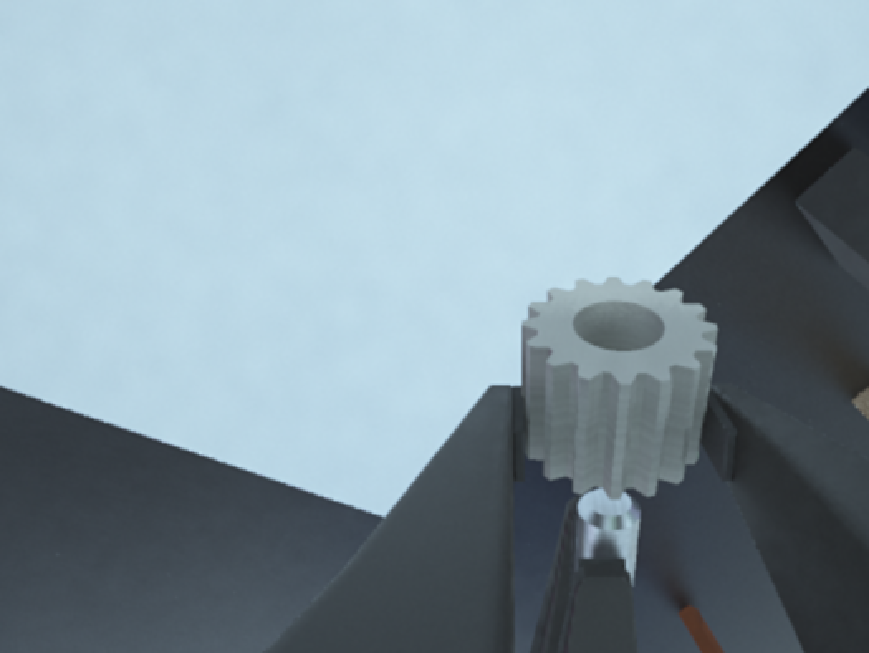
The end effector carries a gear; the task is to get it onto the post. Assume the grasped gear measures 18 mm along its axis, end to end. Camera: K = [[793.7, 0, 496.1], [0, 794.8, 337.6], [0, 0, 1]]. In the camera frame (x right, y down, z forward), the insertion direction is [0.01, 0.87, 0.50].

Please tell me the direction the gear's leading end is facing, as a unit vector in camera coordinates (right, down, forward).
[0.02, 0.83, 0.56]
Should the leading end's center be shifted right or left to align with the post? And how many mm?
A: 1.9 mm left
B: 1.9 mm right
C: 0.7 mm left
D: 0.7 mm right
D
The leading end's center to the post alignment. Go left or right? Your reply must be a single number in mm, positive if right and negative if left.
0.7
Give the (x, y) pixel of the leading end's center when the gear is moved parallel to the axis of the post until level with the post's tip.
[604, 500]
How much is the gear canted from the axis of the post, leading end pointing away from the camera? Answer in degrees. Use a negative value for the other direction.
5
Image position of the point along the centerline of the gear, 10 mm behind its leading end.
[614, 378]
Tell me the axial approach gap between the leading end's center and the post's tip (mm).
11.7
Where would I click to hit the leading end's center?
[609, 435]
